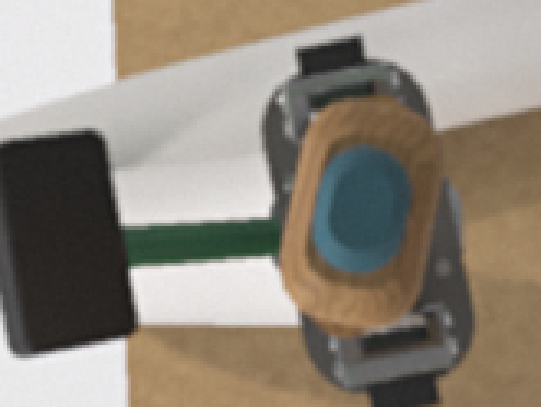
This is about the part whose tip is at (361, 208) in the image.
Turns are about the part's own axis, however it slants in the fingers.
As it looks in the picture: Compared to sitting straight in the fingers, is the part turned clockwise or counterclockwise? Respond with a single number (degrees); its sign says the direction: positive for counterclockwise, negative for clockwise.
-24

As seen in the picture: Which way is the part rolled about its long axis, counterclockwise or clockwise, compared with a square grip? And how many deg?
24 degrees clockwise
